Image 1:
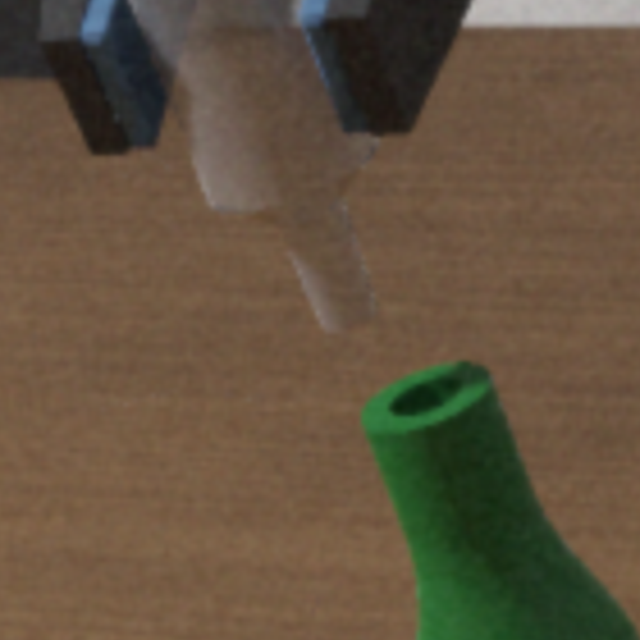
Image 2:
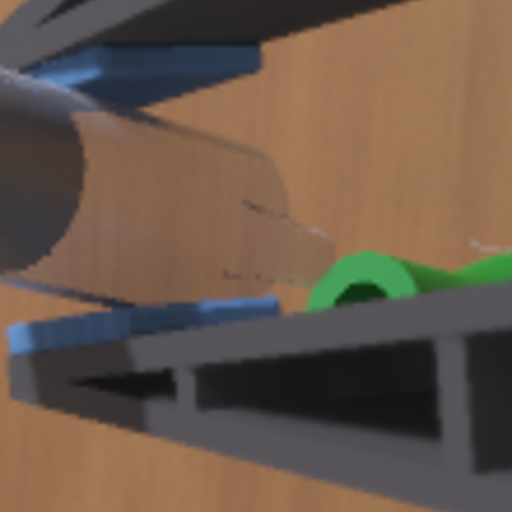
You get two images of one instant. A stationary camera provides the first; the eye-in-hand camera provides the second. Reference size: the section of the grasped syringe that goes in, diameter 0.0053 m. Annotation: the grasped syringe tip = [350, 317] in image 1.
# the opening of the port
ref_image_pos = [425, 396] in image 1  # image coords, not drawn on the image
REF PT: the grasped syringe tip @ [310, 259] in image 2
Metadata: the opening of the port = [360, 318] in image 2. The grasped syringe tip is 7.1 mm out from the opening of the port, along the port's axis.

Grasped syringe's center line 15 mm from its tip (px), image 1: [278, 132]
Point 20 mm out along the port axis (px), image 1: [331, 149]
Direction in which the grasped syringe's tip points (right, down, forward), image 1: [0.34, 0.91, 0.24]
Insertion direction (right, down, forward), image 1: [0.34, 0.91, 0.24]
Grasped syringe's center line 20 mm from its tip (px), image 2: [141, 214]
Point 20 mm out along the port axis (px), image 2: [199, 281]
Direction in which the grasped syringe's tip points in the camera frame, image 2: [0.72, 0.04, 0.70]
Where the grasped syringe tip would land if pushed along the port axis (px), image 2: [364, 272]
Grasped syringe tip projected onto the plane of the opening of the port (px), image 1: [383, 403]

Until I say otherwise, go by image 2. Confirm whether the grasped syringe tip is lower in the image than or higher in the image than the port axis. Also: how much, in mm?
3.3 mm higher

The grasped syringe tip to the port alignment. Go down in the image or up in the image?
Down

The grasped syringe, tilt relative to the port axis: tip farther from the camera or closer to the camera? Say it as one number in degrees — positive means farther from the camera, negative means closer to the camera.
0

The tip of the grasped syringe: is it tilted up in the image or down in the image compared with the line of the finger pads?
Down

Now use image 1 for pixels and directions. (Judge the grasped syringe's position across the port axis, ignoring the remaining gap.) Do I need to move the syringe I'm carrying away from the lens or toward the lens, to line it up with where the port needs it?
I need to move it toward the lens.

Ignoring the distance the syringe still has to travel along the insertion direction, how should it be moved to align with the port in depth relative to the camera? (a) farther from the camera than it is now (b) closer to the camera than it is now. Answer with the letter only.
b
